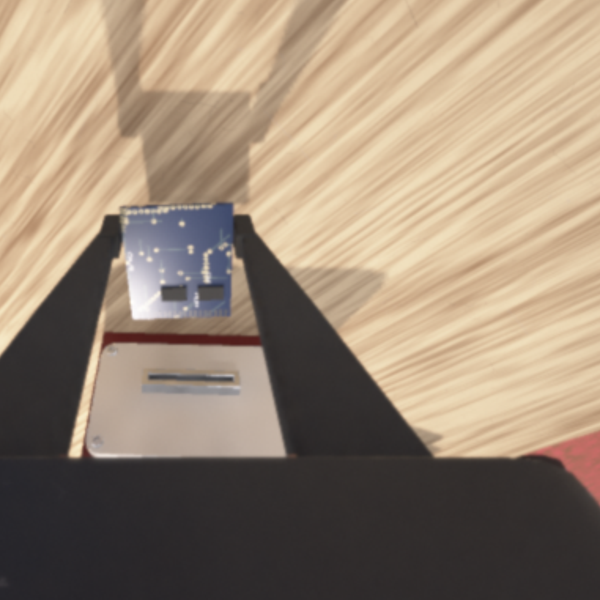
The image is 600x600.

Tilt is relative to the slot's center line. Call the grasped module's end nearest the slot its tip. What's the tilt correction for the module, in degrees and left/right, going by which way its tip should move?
2° left

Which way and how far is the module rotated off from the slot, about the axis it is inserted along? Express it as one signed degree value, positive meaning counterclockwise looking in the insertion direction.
+2°

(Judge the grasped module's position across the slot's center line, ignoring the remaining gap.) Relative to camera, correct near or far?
Far

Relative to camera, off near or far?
Near

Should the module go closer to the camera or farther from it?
Farther

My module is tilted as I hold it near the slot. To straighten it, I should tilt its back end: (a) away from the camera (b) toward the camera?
b

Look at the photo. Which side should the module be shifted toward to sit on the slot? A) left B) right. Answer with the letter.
B

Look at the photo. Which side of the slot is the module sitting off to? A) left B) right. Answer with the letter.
A
